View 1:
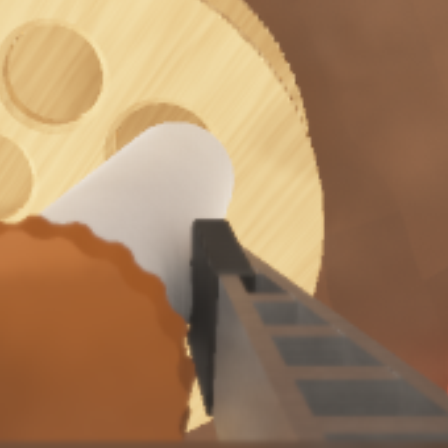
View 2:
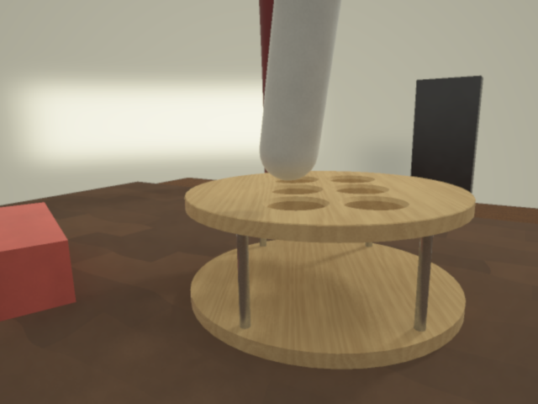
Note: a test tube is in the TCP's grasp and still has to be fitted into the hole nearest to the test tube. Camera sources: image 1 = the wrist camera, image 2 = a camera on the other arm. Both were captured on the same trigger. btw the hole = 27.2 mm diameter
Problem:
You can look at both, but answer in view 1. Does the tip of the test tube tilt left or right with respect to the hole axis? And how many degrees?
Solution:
right, 5°
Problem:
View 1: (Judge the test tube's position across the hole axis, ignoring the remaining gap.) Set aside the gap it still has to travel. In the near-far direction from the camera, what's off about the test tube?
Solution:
It's too near the camera.
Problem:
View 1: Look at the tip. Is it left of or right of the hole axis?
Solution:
right
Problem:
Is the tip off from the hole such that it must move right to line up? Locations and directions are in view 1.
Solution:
no
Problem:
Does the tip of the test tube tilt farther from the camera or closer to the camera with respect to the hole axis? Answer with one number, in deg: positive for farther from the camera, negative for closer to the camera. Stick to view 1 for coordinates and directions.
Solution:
+8
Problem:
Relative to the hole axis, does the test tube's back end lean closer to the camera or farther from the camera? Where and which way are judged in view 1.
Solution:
closer
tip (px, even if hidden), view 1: (184, 167)
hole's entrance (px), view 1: (162, 155)
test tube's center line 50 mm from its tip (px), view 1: (147, 218)
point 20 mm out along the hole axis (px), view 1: (153, 182)
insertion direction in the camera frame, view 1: [0.21, -0.29, 0.93]
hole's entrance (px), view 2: (295, 202)
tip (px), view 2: (285, 179)
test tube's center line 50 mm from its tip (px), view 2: (300, 60)
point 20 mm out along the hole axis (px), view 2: (295, 159)
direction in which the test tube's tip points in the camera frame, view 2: [-0.11, 0.95, 0.31]
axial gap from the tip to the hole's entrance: 12 mm
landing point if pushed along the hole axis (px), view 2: (285, 205)
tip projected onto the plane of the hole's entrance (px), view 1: (187, 152)
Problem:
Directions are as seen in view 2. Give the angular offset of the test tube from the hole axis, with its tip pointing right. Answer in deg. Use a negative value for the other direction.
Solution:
-7
